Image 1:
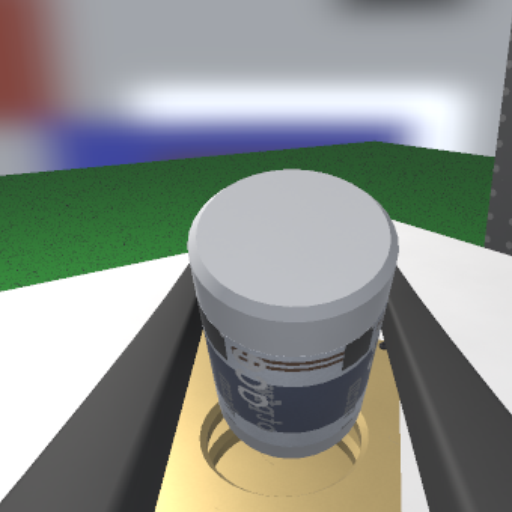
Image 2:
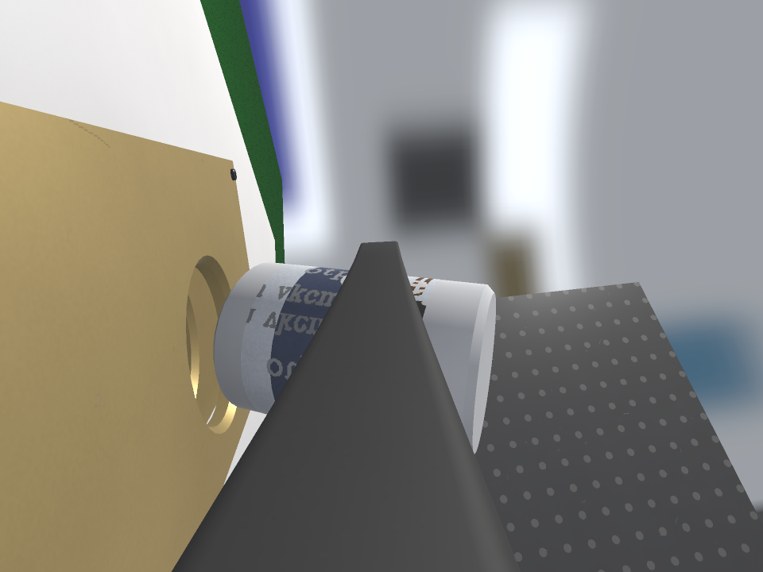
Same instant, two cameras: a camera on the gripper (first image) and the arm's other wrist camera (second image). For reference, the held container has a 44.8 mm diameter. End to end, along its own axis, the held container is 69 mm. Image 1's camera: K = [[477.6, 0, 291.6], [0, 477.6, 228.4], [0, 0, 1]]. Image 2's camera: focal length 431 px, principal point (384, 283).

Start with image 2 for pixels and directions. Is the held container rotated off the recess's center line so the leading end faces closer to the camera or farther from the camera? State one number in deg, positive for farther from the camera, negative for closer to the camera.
+24

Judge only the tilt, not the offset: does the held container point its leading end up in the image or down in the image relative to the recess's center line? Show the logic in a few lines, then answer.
Leading end at (259, 333)
50 mm back along its center line: (415, 359)
If it were straight, that would be at (418, 315)
The difference has a component of 40.3 px down in the image
At about 3.4 px/mm, that's 40.3 / 3.4 = 11.9 mm
Its tail end leans asin(11.9 / 50) = 14° that way, so its leading end points up in the image
Answer: Up

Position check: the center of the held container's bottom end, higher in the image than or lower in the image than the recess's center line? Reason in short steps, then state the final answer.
Leading end at (259, 333), recess at (218, 342)
Gap along the axis ≈ 10.7 mm
Pushed straight in, it lands at (223, 337)
Its miss has a component of 4.0 px up in the image
Scale that way ≈ 3.35 px/mm
Offset = 4.0 / 3.35 = 1.2 mm
Answer: Higher

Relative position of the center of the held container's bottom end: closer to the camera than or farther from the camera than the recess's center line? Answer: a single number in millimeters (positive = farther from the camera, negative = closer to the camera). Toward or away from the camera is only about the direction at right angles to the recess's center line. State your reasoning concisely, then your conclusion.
Image 2: leading end at (259, 333), recess at (218, 342)
Image 1: leading end at (290, 386), recess at (284, 427)
Let g be the gap along the axis, d the offset away from image 2's camera, and s the offset downward in image 2
s ≈ -1.2 mm
In image 2 it looks 11.9 mm out along the axis: 0.96 g + 0.27 d = 11.9
In image 1 it looks 2.1 mm across the axis (right is positive): 0.51 d + 0.86 s = 2.1
Solving: g = 10.7 mm, d = 6.1 mm
Answer: +6.1
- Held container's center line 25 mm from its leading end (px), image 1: (291, 342)
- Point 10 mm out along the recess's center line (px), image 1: (284, 400)
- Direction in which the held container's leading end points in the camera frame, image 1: [-0.01, 0.72, 0.70]
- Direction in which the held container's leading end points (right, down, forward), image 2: [-0.94, -0.10, 0.32]
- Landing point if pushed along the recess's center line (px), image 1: (290, 415)

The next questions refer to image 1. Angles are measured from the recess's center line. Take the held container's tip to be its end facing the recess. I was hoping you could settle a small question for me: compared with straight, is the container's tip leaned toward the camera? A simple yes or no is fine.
No

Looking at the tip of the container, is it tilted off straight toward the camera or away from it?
Away

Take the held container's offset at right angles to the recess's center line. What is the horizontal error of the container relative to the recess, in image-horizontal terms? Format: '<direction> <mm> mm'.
right 2.0 mm

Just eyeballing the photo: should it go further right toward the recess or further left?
It should go further left.
